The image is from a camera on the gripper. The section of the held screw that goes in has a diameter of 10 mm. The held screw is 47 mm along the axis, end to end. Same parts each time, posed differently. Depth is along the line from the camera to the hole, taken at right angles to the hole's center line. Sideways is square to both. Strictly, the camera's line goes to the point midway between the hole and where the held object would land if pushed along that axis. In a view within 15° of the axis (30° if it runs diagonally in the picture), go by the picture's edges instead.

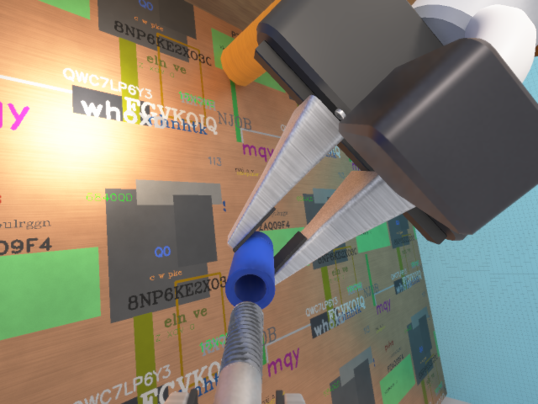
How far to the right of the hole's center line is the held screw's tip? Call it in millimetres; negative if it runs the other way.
0.0

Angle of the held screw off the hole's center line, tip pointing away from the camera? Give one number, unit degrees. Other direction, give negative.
0

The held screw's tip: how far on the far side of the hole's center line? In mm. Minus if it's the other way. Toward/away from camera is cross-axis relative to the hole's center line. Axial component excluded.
0.0
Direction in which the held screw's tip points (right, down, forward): [-0.01, -0.23, 0.97]

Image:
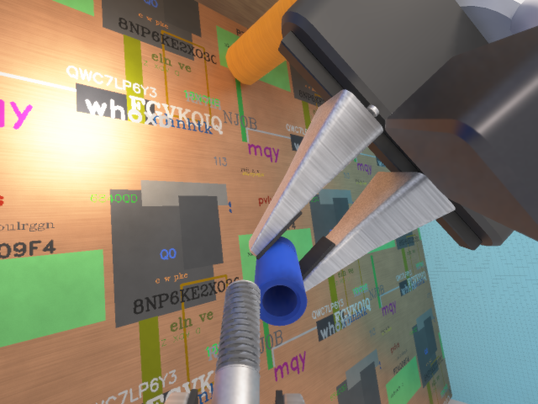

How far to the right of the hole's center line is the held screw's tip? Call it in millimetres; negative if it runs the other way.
-11.1

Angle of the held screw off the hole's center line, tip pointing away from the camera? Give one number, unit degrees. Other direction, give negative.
-19

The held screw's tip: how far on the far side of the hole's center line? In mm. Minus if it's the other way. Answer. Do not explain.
-8.2
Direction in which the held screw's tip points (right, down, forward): [-0.02, -0.53, 0.85]

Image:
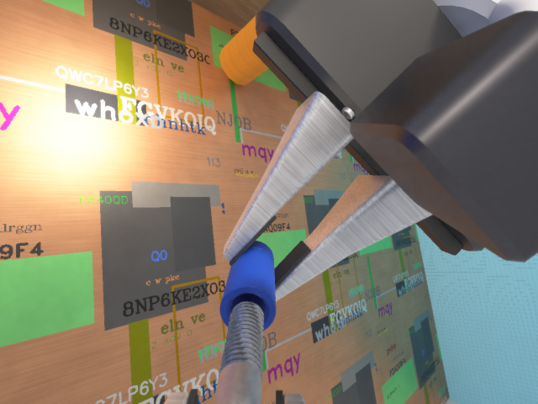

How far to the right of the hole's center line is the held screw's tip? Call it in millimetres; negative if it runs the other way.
0.0

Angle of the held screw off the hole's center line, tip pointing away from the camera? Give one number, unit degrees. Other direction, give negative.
0

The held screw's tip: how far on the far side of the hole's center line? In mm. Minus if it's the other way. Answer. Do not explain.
-0.1
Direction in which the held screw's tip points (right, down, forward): [-0.01, -0.23, 0.97]

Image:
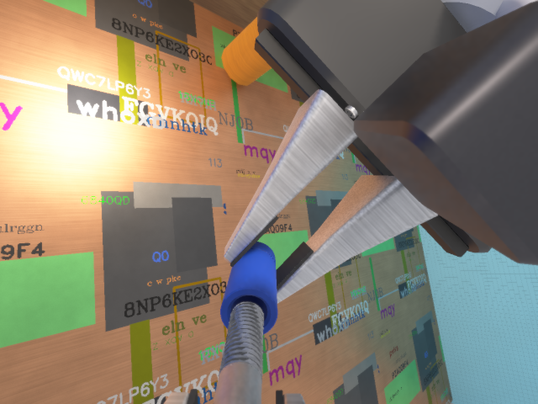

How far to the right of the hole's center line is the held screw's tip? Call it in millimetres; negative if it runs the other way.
-0.4

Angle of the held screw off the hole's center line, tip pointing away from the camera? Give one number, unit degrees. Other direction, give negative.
0

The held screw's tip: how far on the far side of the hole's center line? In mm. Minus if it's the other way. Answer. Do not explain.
+0.3
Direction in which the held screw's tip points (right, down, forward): [-0.01, -0.23, 0.97]

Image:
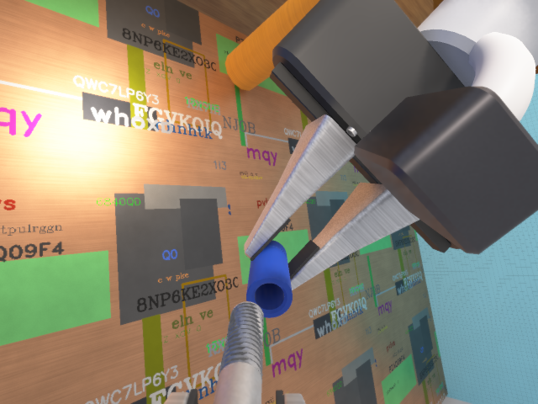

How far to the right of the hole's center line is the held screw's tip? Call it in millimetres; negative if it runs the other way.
-7.0

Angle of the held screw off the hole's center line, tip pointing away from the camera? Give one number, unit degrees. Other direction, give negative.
0

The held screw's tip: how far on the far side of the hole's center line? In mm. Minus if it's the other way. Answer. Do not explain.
-6.5
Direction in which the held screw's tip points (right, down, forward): [-0.01, -0.23, 0.97]

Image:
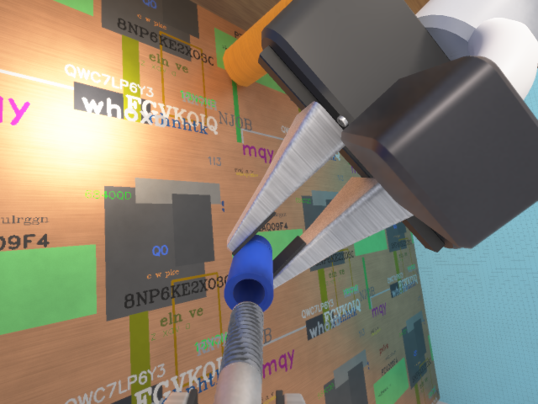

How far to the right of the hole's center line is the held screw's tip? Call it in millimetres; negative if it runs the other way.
+0.3

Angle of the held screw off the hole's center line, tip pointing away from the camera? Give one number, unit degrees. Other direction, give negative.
0

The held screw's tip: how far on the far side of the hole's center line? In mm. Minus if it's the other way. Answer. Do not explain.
-1.8
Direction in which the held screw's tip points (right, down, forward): [-0.01, -0.23, 0.97]

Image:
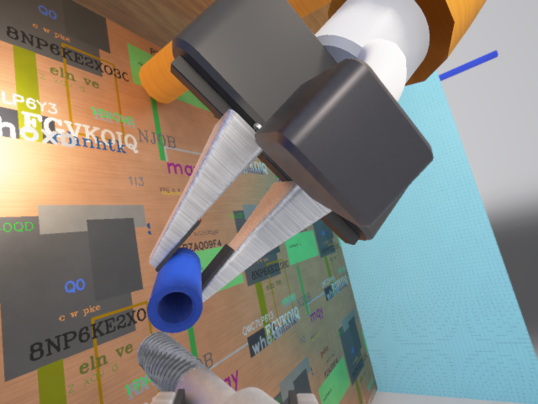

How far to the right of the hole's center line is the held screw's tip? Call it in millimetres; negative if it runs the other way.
-4.1

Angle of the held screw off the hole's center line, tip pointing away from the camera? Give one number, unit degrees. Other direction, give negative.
+14

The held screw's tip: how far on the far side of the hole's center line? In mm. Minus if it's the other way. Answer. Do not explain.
+3.8
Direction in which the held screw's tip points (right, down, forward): [-0.67, 0.01, 0.74]

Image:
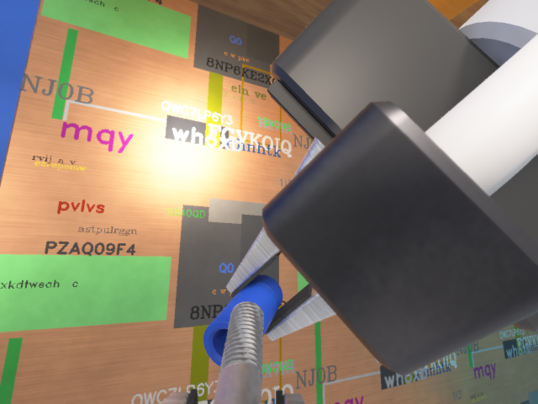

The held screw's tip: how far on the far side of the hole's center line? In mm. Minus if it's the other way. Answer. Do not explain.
-16.0
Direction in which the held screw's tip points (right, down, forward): [-0.01, -0.23, 0.97]
